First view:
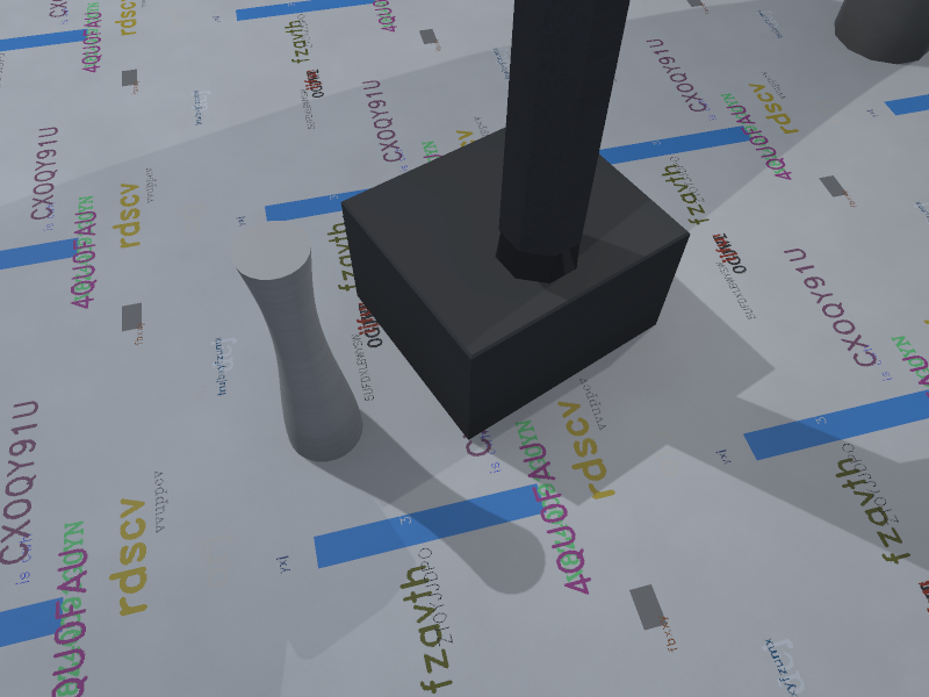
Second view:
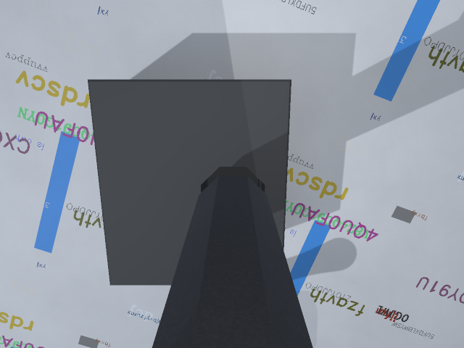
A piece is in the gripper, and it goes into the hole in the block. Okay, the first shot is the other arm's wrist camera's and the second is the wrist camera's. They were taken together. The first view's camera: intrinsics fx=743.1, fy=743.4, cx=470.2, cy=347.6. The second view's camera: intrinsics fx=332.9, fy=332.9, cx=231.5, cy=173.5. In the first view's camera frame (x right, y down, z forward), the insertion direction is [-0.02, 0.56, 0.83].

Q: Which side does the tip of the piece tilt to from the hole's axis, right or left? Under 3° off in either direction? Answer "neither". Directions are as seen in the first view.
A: neither

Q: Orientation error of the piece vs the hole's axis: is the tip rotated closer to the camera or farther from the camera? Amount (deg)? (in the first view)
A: 0°
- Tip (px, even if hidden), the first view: (541, 225)
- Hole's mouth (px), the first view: (537, 250)
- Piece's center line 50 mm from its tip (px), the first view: (555, 124)
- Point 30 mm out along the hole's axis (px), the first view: (545, 197)
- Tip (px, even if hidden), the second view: (232, 207)
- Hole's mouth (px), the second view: (232, 197)
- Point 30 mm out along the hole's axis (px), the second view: (232, 220)
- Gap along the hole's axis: 14.3 mm
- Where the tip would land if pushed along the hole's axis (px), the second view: (232, 197)
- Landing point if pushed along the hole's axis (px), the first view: (538, 249)
